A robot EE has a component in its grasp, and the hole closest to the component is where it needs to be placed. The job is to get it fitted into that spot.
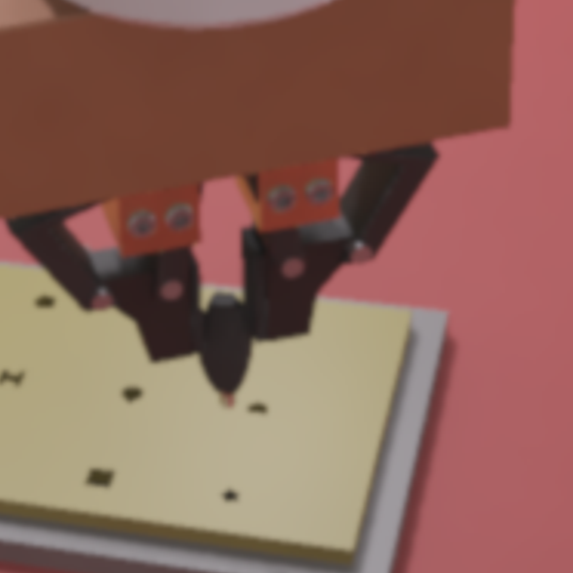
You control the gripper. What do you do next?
It's lined up and straight, so slide it straight in.
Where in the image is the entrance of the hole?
[230, 496]
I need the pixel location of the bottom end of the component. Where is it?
[227, 404]
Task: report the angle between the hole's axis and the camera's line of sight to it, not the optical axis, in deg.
48°
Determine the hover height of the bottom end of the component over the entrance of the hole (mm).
27 mm
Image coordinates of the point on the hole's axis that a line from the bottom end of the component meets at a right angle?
[226, 404]
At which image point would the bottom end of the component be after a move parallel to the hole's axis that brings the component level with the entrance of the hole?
[231, 496]
